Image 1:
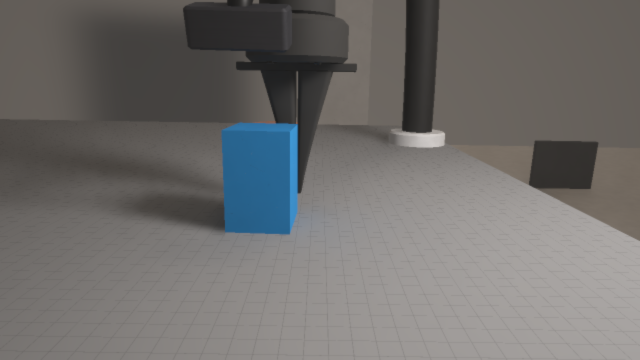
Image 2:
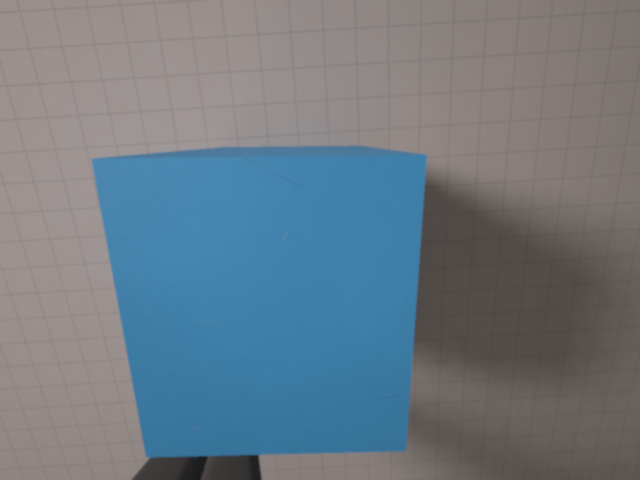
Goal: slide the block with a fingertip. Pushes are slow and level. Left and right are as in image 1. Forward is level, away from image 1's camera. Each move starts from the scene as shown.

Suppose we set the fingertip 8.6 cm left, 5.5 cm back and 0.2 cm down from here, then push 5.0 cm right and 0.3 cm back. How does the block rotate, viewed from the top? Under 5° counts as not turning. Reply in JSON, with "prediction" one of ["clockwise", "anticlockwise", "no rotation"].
{"prediction": "anticlockwise"}

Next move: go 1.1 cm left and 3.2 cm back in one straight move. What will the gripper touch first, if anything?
The block

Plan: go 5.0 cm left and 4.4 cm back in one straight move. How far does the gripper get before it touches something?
About 2.4 cm

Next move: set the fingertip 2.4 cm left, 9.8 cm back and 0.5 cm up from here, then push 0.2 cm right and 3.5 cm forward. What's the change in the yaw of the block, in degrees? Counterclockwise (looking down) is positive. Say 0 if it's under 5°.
0

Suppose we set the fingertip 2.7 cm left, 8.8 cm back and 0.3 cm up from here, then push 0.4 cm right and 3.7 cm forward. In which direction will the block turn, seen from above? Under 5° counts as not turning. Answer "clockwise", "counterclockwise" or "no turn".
no turn

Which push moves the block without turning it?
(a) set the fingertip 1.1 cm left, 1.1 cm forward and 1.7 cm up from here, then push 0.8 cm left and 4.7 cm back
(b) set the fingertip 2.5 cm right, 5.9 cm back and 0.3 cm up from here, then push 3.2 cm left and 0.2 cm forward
(a)

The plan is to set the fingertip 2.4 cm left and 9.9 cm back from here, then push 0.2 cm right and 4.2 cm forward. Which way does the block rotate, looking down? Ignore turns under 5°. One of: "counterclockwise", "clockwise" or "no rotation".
no rotation

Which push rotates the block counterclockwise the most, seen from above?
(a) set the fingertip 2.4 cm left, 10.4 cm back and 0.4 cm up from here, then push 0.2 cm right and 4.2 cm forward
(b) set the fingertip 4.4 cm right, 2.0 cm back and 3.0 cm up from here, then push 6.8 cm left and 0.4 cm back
(b)
